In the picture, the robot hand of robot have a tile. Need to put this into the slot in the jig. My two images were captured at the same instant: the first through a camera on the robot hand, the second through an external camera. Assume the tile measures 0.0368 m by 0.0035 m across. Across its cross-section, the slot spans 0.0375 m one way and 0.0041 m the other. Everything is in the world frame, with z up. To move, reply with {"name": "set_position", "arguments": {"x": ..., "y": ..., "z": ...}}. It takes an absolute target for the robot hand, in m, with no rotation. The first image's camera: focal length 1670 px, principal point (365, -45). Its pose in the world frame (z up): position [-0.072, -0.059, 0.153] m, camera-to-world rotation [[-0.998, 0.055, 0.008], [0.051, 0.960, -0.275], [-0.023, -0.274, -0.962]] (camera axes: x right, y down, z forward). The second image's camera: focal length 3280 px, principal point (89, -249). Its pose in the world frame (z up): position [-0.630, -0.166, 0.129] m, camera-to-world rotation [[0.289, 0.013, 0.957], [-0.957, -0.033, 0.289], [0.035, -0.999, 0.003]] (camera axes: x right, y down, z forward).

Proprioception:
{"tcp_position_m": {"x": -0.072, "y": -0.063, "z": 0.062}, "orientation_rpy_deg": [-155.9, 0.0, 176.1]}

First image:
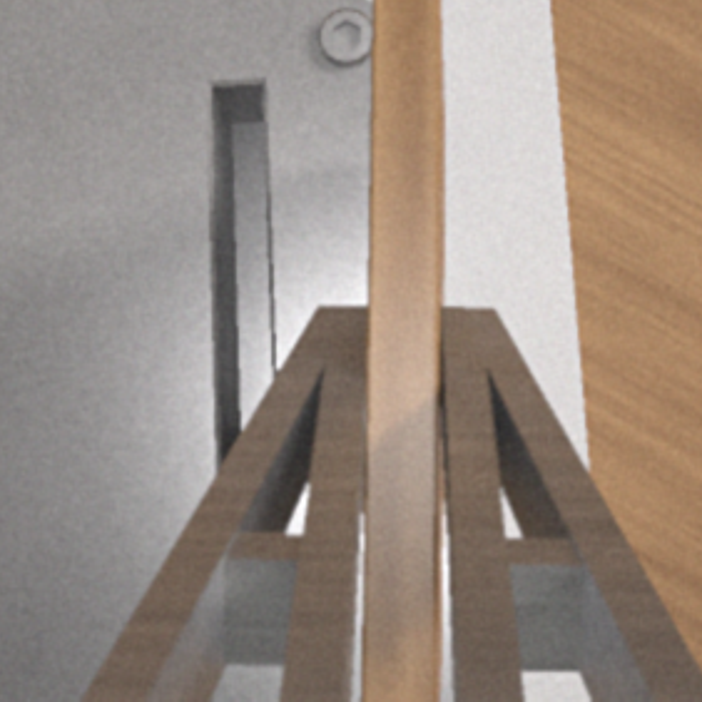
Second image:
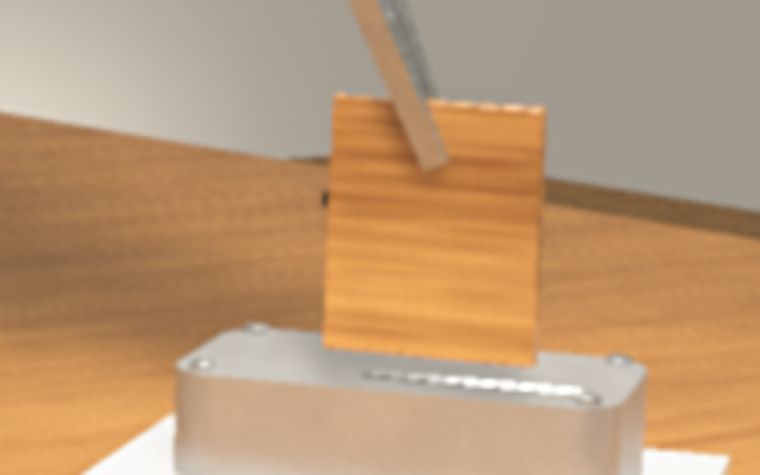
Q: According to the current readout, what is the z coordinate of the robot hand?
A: 0.062
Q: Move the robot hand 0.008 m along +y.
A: {"name": "set_position", "arguments": {"x": -0.072, "y": -0.055, "z": 0.062}}
